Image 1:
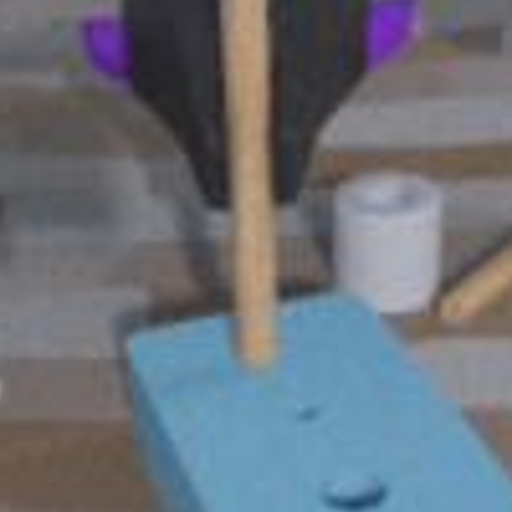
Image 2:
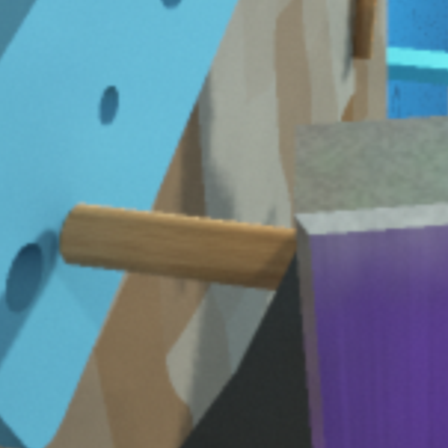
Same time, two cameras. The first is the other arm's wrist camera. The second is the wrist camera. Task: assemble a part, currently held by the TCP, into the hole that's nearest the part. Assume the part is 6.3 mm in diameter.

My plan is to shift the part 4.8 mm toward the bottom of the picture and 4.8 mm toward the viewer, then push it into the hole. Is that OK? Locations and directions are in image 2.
Yes. It's already straight, so go ahead.
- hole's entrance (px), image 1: (257, 342)
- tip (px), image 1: (256, 356)
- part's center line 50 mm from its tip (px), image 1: (245, 48)
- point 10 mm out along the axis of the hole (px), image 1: (255, 288)
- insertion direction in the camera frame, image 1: [0.11, 0.82, 0.57]
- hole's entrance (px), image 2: (24, 277)
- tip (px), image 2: (72, 233)
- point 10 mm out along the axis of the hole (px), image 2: (120, 289)
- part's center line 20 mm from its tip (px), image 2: (256, 256)
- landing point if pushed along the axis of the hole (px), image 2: (59, 231)
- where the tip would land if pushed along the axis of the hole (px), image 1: (257, 364)
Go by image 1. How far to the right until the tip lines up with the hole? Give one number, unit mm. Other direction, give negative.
0.2
